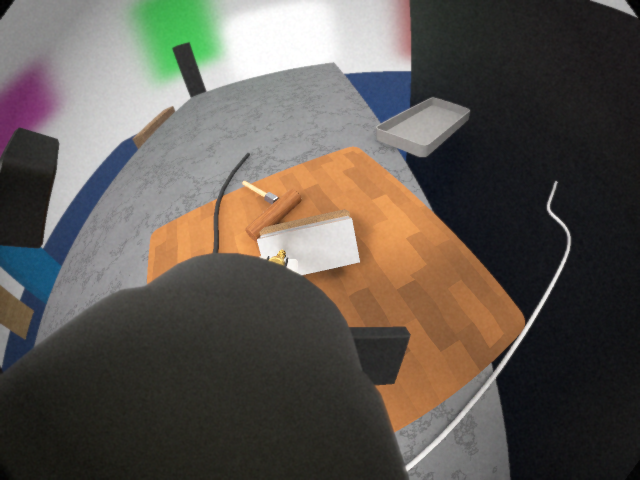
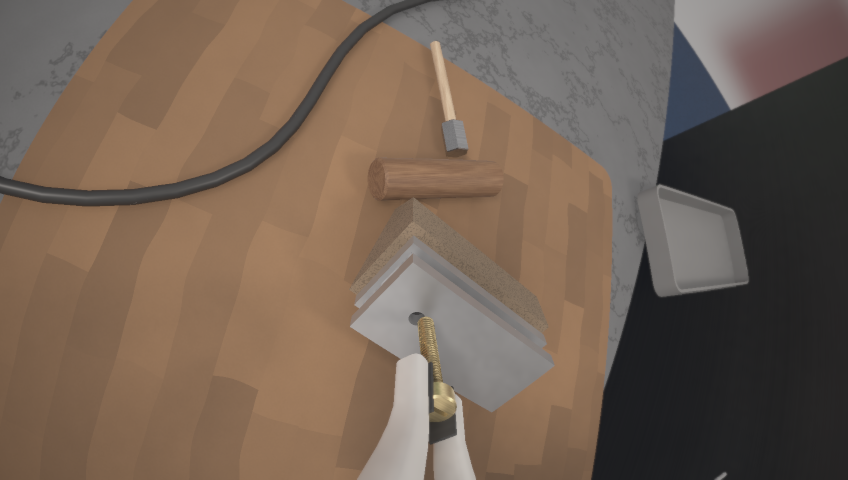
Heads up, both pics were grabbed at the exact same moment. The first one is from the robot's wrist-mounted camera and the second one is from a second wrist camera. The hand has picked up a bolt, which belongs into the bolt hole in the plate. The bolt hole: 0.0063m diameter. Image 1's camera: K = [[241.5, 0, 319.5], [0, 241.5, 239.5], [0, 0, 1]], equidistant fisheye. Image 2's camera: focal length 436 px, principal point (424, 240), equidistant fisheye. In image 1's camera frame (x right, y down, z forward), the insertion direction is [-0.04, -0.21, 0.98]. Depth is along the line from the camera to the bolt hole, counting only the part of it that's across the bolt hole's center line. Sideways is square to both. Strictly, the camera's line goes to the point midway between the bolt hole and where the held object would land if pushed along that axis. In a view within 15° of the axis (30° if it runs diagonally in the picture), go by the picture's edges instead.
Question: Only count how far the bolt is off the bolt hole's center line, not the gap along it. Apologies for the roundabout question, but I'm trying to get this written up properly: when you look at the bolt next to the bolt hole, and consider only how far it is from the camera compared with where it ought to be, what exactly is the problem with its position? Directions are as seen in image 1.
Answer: It's too close to the camera
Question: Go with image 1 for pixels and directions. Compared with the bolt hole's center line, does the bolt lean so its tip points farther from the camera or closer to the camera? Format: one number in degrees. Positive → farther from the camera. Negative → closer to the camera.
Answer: +4
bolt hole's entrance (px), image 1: (282, 255)
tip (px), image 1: (282, 253)
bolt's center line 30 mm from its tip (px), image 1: (277, 262)
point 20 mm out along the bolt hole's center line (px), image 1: (279, 263)
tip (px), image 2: (425, 322)
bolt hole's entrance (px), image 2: (416, 318)
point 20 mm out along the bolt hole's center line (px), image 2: (416, 355)
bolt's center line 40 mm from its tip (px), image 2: (436, 404)
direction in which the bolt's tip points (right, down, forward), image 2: [-0.07, -0.42, 0.90]
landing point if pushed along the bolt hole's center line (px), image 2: (425, 315)
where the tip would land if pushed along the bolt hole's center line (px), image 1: (282, 251)
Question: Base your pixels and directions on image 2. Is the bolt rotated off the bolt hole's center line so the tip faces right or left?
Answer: left
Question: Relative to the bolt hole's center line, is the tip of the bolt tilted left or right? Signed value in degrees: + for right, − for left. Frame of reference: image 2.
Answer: -3
